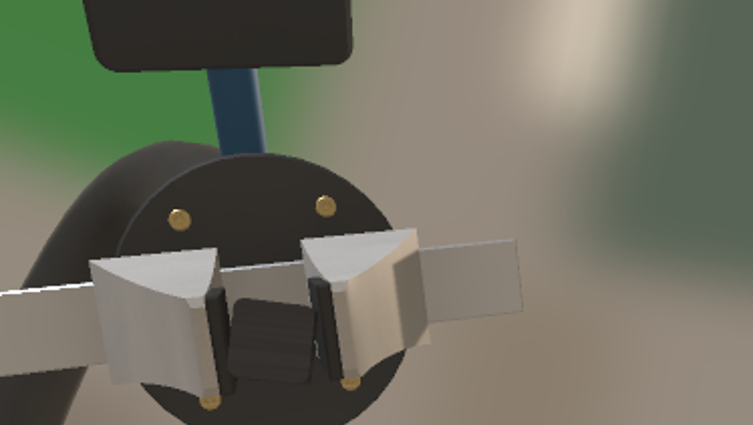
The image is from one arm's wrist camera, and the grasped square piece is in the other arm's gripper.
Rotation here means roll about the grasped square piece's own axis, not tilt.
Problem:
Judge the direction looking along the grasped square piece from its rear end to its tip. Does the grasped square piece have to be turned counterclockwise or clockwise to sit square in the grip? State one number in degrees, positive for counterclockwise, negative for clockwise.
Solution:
-14
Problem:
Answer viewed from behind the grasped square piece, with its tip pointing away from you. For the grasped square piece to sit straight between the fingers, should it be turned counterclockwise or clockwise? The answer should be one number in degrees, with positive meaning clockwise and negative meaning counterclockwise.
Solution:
14
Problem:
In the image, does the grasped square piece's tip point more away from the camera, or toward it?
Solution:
toward
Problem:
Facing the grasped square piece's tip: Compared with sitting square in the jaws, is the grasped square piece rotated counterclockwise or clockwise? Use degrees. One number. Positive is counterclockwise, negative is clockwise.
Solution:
-14
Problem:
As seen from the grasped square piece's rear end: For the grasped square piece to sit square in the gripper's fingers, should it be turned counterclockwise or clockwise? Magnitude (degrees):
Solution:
clockwise, 14°
